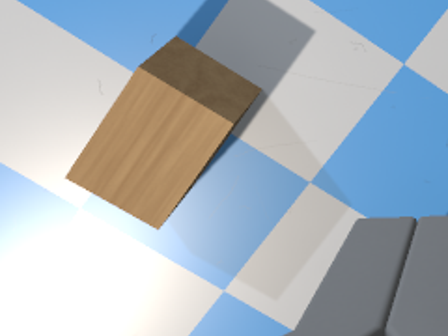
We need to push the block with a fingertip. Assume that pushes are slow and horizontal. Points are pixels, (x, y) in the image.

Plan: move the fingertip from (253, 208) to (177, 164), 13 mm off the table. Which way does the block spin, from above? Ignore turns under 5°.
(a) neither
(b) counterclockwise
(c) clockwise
c
